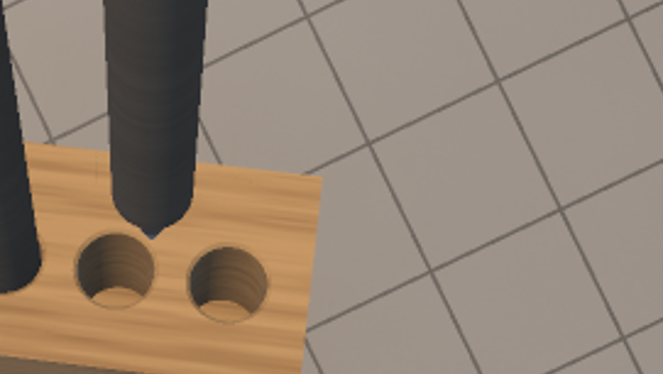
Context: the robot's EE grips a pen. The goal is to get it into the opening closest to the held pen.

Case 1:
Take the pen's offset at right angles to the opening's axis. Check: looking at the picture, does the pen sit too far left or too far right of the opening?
Too far right
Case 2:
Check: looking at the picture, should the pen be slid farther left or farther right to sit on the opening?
Farther left
